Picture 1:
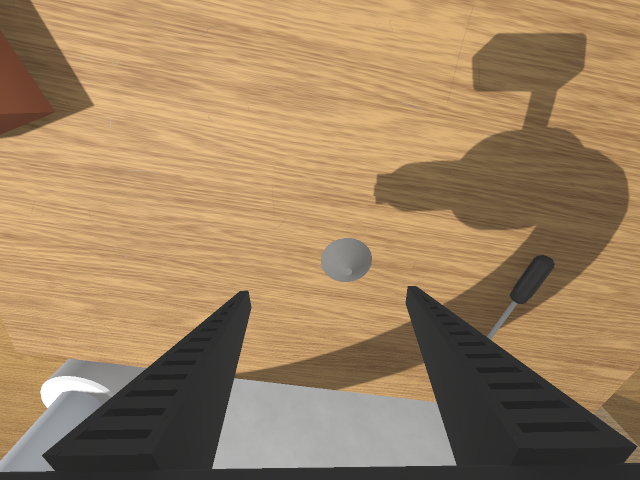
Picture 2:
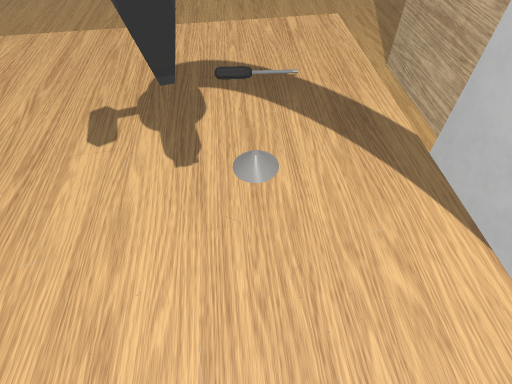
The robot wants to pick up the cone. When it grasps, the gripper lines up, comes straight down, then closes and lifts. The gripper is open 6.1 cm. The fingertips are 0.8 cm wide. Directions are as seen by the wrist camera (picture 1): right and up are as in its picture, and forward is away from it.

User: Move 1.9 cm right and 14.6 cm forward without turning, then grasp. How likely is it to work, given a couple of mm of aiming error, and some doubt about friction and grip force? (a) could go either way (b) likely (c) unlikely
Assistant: c

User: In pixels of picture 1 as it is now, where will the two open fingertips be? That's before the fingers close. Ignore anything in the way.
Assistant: (310, 265) and (377, 263)

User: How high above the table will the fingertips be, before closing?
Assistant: 0.4 cm
